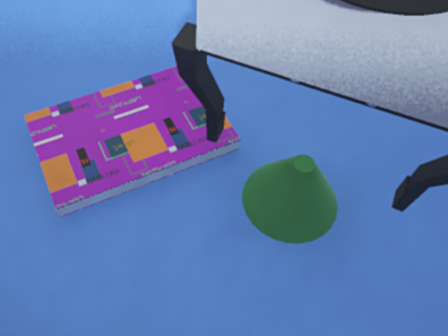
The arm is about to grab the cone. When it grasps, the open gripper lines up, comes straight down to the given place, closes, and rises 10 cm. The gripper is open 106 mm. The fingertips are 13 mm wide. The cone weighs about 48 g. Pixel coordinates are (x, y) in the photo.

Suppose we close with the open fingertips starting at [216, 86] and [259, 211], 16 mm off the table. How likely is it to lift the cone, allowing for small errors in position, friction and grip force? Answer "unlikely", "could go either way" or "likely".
unlikely
